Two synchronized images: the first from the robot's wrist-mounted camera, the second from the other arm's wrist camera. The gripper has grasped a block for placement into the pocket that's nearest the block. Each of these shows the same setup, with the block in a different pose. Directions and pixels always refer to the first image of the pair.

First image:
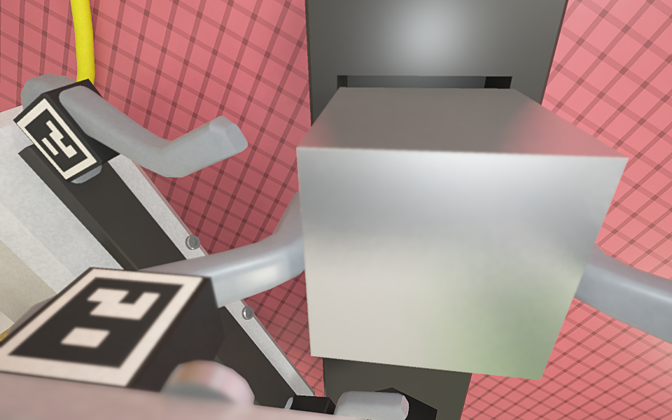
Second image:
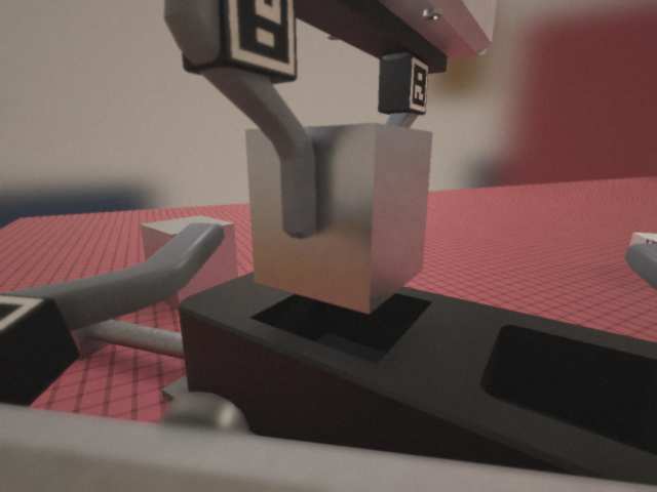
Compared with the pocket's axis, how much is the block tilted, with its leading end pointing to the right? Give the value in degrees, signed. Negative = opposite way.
-0.2
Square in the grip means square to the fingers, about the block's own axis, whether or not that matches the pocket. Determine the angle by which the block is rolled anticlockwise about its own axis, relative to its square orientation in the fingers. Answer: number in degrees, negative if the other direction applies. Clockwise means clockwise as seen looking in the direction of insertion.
0.0
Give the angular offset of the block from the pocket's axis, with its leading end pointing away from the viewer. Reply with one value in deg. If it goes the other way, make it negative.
0.4
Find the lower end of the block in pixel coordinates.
(416, 167)
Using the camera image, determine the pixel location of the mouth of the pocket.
(414, 157)

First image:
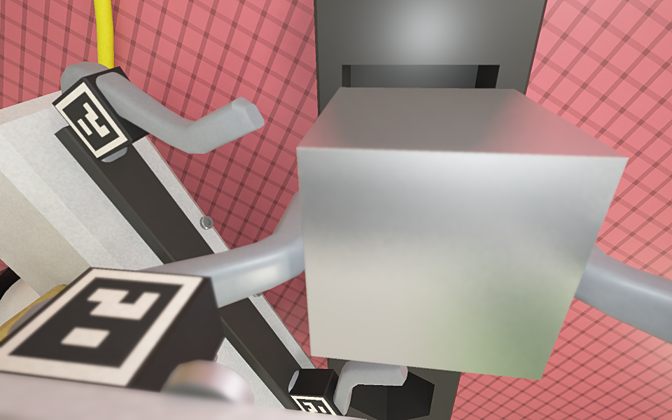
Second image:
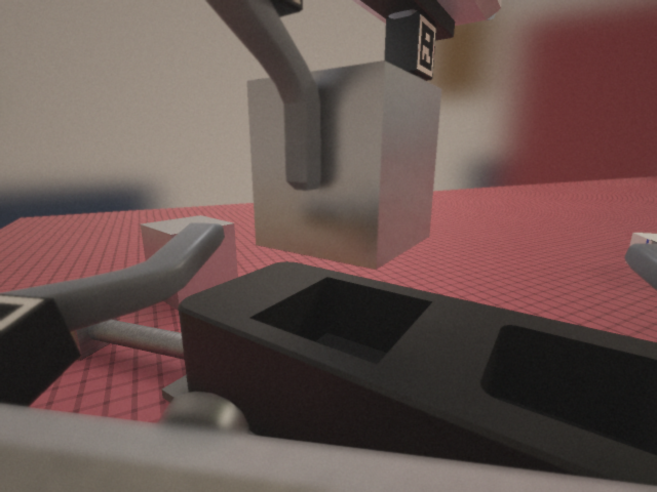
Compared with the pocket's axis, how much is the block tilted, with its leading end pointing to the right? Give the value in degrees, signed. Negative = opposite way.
0.0
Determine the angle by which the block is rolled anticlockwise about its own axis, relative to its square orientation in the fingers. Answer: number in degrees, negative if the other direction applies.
0.0
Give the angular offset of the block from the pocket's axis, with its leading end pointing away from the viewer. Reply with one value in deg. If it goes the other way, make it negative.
0.0
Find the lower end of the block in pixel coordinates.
(416, 167)
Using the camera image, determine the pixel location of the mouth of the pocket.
(412, 140)

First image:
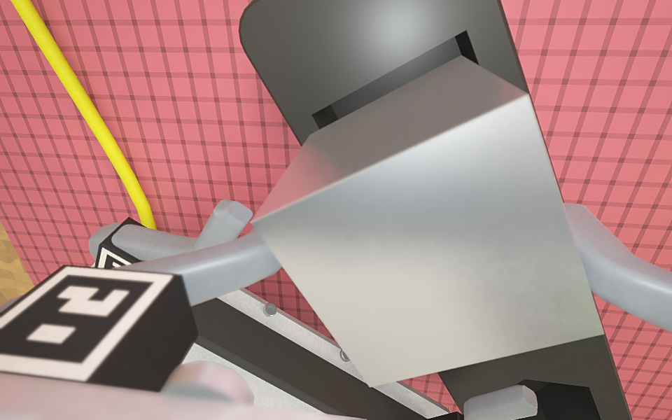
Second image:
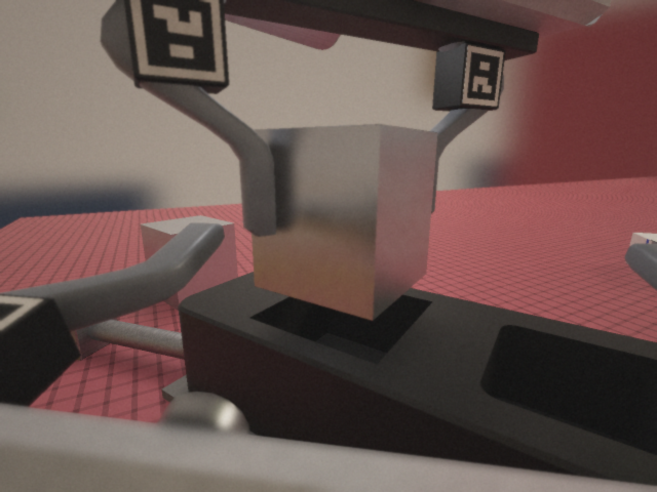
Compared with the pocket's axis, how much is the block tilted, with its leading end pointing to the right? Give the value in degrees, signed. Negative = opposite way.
0.0
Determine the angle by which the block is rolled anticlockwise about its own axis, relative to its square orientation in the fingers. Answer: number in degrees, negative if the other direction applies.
28.4
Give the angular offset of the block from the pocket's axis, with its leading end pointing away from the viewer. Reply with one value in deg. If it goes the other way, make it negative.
0.1
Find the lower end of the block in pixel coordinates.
(413, 167)
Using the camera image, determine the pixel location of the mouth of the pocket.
(416, 148)

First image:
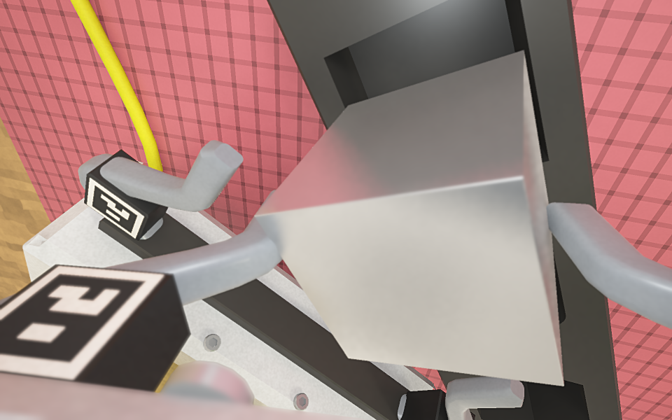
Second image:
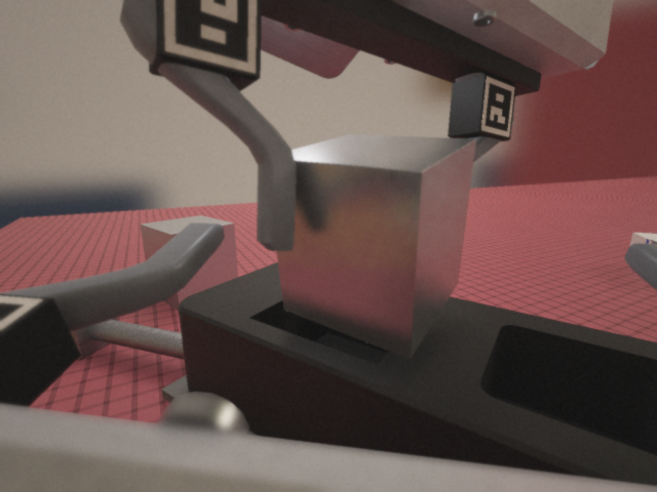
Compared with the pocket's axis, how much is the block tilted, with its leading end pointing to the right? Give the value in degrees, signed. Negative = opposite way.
8.8
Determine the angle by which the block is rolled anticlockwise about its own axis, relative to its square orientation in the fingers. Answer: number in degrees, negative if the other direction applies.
23.4
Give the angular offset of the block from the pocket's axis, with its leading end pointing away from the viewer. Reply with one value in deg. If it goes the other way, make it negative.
-5.5
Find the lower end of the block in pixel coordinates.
(447, 157)
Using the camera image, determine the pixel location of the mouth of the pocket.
(436, 109)

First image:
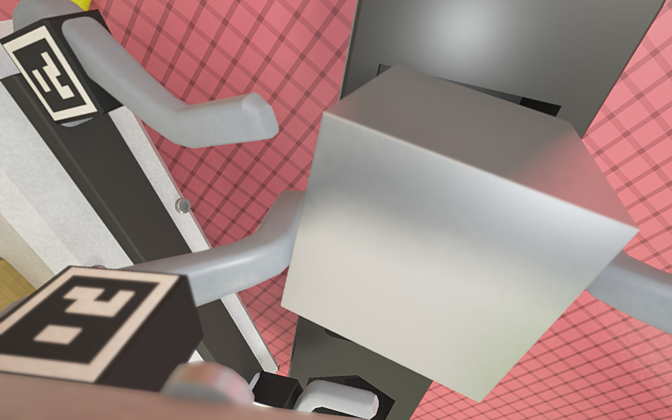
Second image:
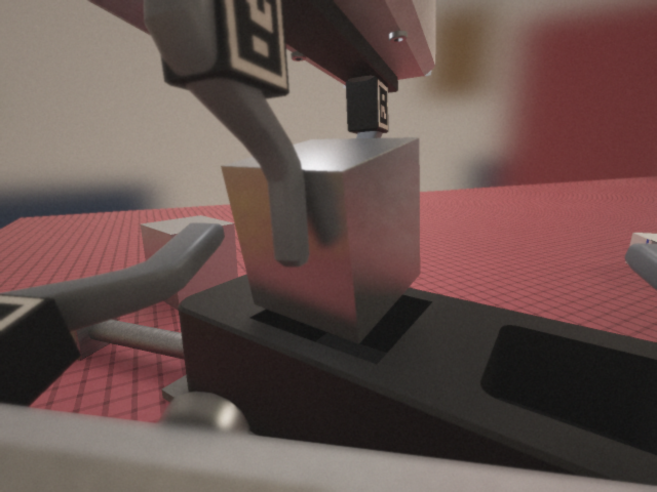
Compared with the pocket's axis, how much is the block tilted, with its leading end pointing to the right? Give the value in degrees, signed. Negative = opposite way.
9.7
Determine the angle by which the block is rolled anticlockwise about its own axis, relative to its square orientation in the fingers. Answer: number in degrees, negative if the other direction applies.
-15.2
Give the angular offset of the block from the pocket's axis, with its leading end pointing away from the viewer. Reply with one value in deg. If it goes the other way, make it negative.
5.9
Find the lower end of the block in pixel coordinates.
(444, 167)
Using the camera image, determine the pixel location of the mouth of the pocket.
(438, 165)

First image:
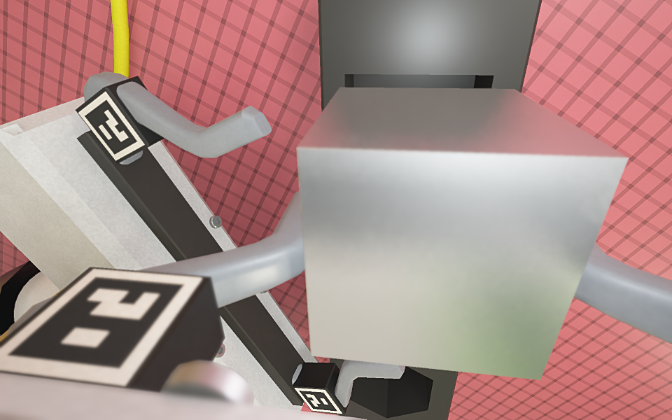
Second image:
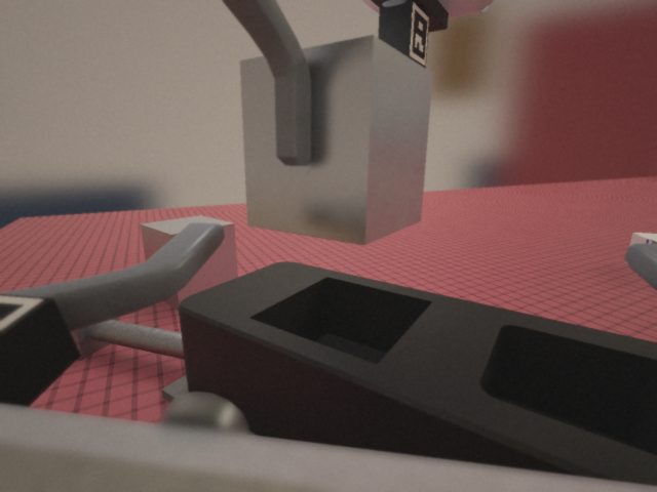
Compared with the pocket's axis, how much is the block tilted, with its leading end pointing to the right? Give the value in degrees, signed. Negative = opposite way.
-1.0
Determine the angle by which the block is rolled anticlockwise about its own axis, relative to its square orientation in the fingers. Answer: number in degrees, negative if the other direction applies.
0.0
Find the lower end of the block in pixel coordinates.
(416, 167)
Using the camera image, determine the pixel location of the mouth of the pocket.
(410, 145)
